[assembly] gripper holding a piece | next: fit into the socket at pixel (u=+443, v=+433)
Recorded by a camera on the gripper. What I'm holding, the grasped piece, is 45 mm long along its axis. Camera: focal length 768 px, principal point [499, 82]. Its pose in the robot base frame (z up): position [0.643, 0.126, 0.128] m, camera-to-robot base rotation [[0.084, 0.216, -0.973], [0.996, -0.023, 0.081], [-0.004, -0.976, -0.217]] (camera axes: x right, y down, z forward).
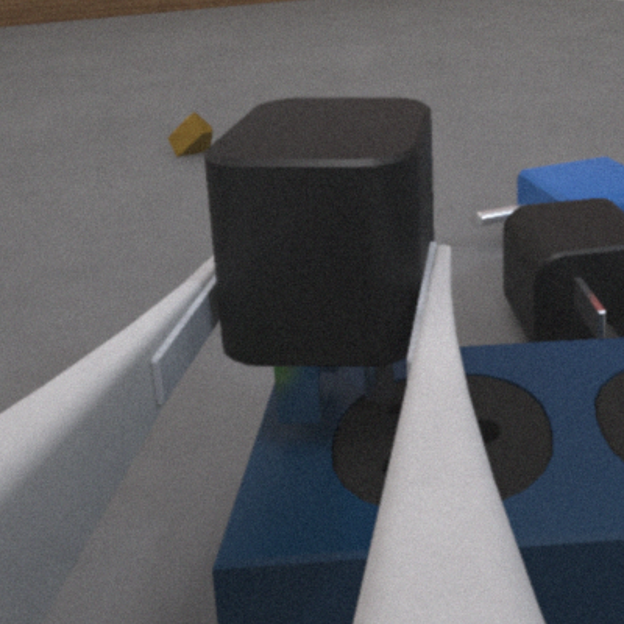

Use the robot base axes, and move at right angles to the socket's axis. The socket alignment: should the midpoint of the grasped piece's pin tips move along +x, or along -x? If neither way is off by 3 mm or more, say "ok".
+x

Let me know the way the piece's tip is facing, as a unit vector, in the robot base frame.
[-0.02, 0.00, -1.00]

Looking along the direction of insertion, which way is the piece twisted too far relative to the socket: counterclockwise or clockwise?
clockwise

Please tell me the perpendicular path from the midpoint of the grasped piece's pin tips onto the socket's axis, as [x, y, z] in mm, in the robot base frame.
[7.8, 15.7, 0.0]

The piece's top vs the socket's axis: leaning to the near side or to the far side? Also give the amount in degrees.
near side, 1.2 deg

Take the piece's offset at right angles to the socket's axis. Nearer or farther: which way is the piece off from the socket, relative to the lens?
Farther

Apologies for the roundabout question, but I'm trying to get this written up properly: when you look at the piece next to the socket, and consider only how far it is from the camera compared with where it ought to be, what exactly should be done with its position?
Move it closer to the camera

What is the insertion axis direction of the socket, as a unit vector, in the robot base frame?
[0.00, 0.00, -1.00]
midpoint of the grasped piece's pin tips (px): [342, 395]
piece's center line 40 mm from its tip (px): [329, 156]
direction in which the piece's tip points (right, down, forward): [0.00, 0.97, 0.24]
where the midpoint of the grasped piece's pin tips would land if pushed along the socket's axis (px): [343, 407]
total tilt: 1.2 deg
